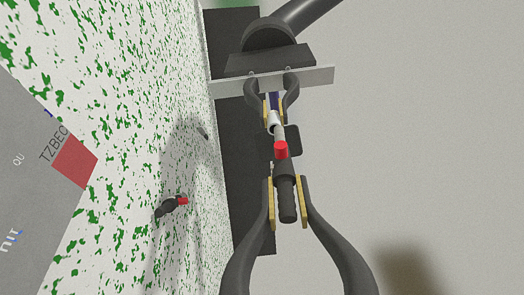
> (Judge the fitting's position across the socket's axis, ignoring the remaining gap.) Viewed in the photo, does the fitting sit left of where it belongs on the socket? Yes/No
No
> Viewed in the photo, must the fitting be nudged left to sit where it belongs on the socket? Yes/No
Yes
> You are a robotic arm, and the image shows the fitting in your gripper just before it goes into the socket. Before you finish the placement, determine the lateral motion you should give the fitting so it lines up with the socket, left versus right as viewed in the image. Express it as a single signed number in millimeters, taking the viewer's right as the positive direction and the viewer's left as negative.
-2.9 mm
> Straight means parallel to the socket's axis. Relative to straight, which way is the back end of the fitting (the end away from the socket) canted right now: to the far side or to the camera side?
Far side
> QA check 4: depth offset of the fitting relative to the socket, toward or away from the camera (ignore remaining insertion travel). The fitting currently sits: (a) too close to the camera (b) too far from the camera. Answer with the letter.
a
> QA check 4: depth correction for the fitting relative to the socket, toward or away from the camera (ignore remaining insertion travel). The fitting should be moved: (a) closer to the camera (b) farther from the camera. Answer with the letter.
b
